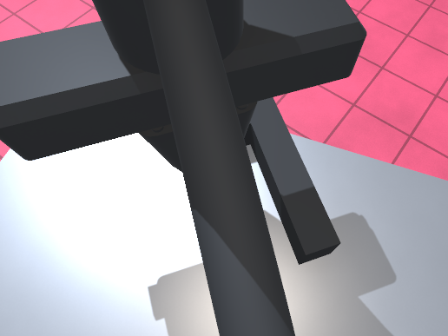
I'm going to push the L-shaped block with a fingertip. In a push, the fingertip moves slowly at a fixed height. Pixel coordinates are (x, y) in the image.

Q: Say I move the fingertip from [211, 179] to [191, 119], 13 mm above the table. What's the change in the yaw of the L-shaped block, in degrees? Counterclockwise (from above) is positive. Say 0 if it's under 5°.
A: -18
